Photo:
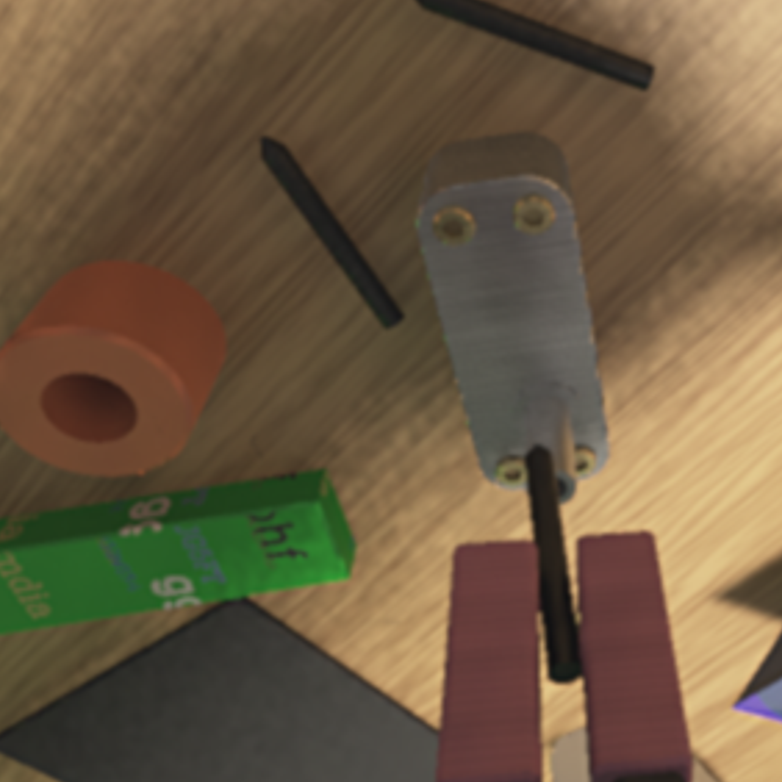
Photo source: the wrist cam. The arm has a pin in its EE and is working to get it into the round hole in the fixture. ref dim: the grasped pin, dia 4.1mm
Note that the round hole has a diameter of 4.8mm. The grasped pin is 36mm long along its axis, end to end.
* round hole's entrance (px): (551, 488)
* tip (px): (537, 445)
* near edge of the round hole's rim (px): (550, 476)
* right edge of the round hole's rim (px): (567, 487)
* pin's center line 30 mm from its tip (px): (559, 626)
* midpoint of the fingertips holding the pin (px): (556, 570)
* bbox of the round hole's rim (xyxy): [534, 476, 567, 500]
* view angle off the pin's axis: 43 deg
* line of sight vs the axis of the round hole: 43 deg
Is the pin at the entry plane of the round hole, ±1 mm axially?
yes
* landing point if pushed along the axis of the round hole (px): (537, 445)
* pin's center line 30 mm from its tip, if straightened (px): (542, 620)
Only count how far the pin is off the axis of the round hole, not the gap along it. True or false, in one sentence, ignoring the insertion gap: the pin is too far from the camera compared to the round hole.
False, it is not too far from the camera.
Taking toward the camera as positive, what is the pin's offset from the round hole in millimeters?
8.4 mm
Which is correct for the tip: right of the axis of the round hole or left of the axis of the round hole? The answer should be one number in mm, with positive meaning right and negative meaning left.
-1.8
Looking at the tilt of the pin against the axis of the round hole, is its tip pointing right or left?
left
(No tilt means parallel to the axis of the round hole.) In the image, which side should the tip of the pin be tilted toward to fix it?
Right
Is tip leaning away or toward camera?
toward
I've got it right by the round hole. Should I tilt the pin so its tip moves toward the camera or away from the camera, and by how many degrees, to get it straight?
Tip away from the camera, 2°
